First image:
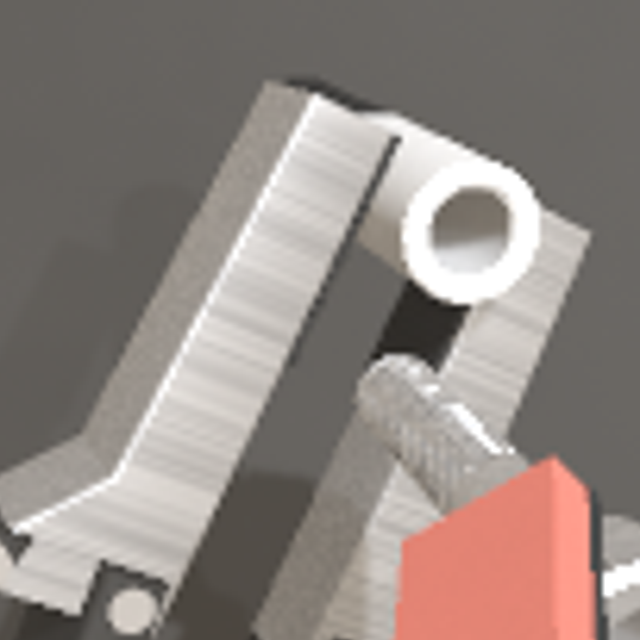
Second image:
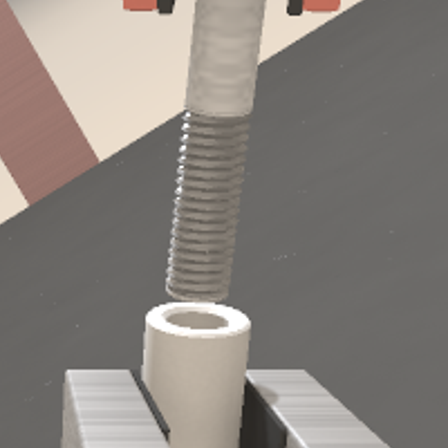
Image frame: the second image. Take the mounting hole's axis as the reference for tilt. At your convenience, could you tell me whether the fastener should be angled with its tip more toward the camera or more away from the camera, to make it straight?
Toward
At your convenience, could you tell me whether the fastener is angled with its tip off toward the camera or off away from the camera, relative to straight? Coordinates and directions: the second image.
Away
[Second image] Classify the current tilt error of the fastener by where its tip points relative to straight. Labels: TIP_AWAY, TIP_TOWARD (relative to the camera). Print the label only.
TIP_AWAY
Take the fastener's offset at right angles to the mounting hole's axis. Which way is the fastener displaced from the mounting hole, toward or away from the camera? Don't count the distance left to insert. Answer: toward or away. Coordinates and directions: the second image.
toward
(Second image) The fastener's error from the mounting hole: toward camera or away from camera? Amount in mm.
Toward camera, 16 mm.
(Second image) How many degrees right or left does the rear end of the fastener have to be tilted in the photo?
2° left.
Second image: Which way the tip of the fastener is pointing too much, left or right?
It points too much to the left.
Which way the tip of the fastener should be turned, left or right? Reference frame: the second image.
It should be turned to the right.
